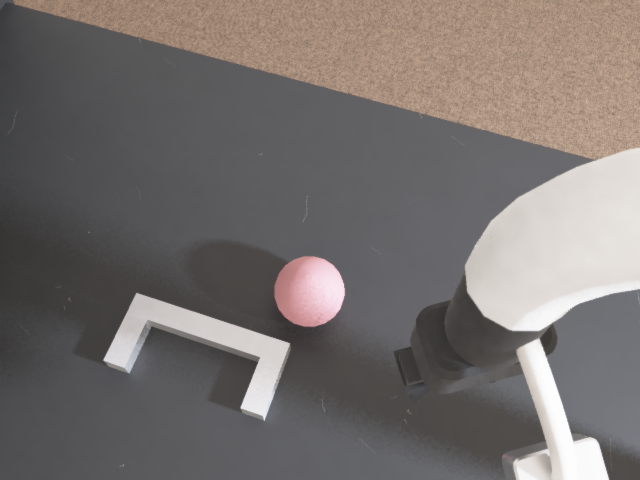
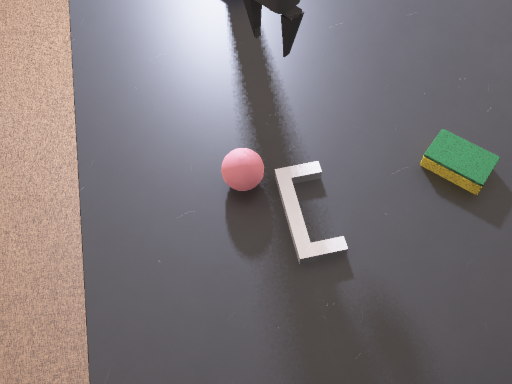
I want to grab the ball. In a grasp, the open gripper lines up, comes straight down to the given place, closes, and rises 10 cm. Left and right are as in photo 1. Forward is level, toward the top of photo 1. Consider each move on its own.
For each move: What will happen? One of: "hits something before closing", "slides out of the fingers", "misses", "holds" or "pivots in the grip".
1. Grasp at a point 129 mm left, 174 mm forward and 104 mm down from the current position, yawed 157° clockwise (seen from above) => misses
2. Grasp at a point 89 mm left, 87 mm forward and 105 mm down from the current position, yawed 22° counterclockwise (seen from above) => misses
